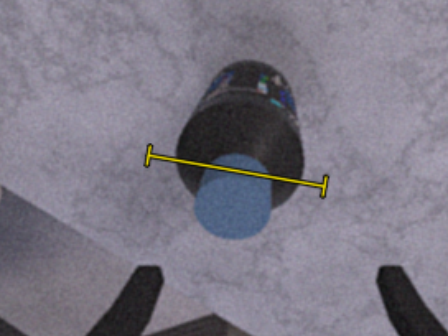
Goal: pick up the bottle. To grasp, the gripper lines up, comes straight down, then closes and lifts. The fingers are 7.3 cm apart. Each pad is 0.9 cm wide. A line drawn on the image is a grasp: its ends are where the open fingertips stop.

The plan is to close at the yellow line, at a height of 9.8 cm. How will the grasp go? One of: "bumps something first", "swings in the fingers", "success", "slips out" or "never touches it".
success
